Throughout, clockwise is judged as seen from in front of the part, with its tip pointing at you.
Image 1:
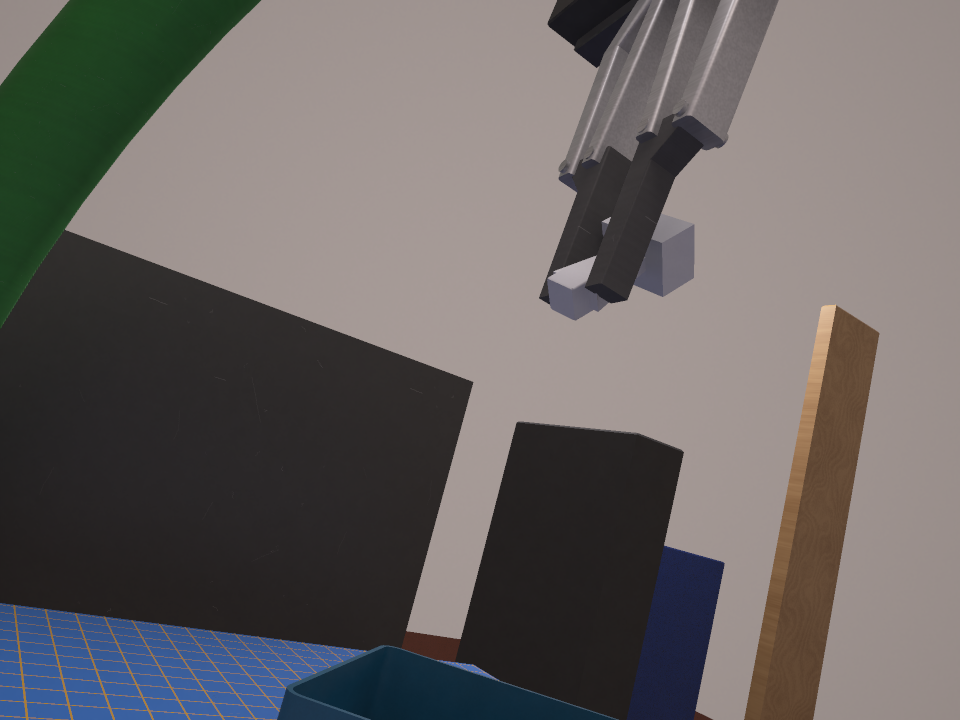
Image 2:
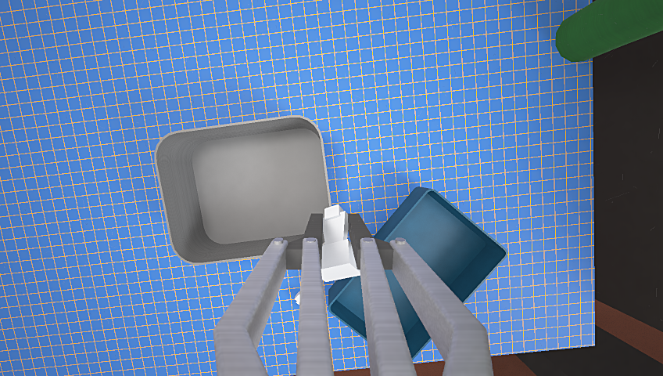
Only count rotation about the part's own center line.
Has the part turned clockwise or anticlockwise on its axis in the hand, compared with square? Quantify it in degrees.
clockwise, 29 degrees
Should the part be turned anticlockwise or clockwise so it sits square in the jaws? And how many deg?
anticlockwise, 29 degrees
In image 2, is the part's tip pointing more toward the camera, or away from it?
away
